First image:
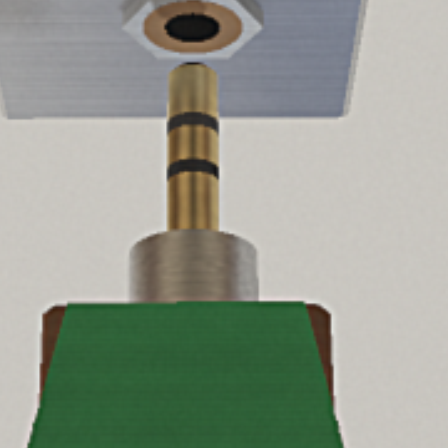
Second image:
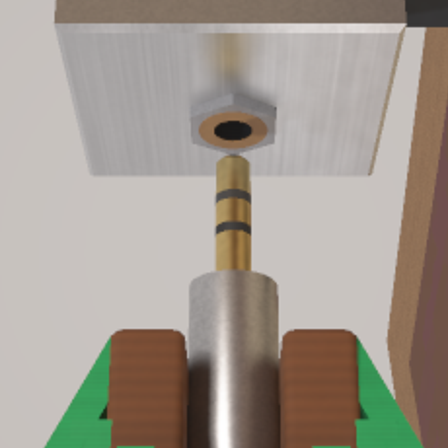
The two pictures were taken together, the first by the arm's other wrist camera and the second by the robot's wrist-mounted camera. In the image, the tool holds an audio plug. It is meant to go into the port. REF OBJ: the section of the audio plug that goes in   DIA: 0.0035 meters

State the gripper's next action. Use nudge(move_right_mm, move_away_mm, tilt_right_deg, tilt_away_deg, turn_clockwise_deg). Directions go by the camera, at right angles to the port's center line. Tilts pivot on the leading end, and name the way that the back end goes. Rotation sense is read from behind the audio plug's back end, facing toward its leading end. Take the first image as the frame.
nudge(0.0, 0.0, 0, 0, 0)
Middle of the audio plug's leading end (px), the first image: [192, 71]
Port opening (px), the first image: [192, 27]
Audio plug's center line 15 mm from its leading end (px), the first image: [193, 269]
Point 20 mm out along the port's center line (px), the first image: [192, 290]
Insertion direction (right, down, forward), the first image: [0.00, -0.90, 0.43]
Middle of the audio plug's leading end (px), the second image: [233, 160]
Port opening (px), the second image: [233, 130]
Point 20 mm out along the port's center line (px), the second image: [233, 311]
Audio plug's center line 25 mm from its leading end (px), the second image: [233, 398]
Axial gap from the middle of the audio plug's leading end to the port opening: 3.5 mm
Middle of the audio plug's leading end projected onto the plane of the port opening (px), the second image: [233, 130]
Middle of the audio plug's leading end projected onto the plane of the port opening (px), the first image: [192, 27]
